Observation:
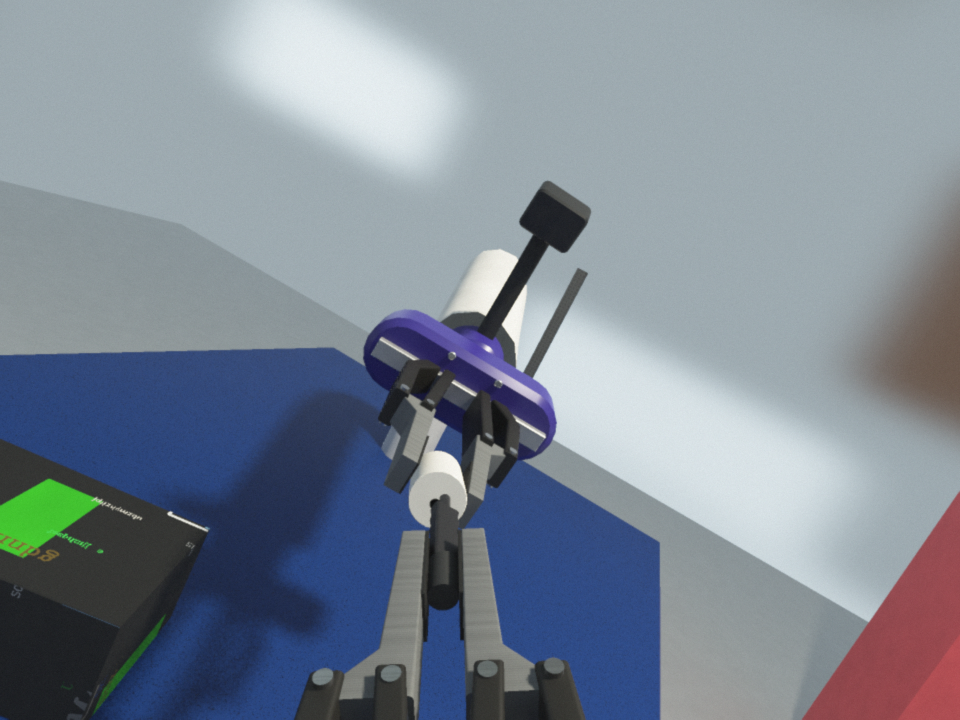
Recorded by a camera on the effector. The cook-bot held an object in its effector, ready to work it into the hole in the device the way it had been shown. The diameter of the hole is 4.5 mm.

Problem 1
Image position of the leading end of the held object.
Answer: [444, 498]
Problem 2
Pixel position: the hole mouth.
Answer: [435, 504]
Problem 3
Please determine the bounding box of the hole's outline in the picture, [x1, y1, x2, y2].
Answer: [429, 498, 440, 509]
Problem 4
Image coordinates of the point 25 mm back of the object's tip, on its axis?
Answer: [444, 538]
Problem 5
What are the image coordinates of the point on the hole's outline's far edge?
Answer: [435, 509]
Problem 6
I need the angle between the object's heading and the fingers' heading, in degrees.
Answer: 0
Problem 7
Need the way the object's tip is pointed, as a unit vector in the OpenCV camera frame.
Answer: [-0.05, -0.31, 0.95]
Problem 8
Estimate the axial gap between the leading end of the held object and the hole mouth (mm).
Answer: 10.1
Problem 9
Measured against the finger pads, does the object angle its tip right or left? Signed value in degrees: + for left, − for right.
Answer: 0
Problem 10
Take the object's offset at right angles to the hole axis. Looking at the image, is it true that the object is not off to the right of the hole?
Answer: No
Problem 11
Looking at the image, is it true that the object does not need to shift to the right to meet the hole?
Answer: Yes
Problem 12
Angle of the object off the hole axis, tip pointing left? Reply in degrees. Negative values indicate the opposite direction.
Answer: -3
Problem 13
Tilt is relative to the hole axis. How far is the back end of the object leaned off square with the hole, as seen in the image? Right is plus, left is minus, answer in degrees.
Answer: -3°
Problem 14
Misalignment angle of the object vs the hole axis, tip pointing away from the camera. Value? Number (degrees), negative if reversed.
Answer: -15
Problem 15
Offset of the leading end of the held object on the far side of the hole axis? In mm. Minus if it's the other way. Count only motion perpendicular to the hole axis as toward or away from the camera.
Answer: -4.8
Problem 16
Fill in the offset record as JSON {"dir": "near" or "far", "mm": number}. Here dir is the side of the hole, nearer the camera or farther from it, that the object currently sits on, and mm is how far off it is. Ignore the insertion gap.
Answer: {"dir": "near", "mm": 4.8}
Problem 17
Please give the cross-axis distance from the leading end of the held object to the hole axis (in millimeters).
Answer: 6.1
